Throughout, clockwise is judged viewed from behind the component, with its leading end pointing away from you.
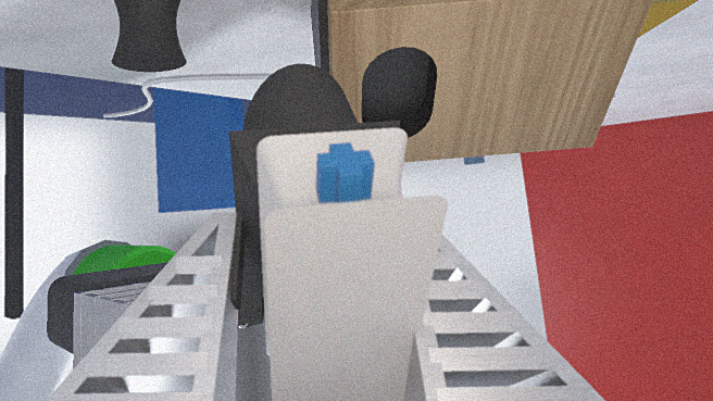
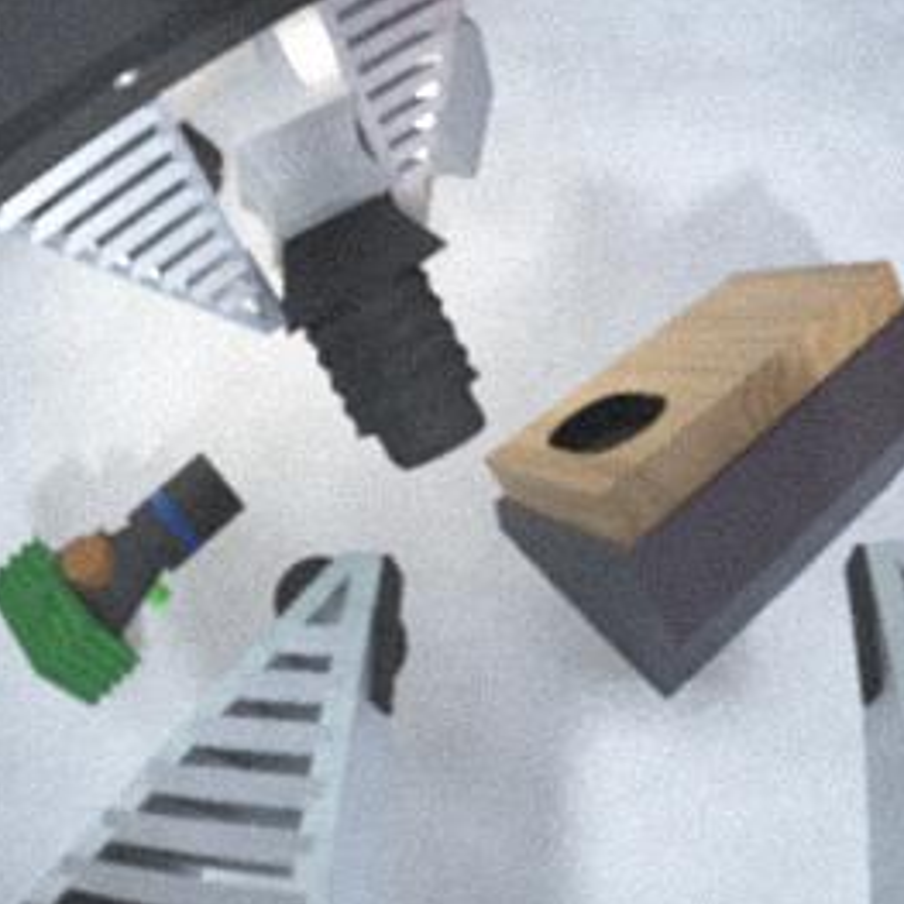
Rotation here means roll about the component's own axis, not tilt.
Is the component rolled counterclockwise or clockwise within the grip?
Clockwise

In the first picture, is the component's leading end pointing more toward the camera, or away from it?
Away
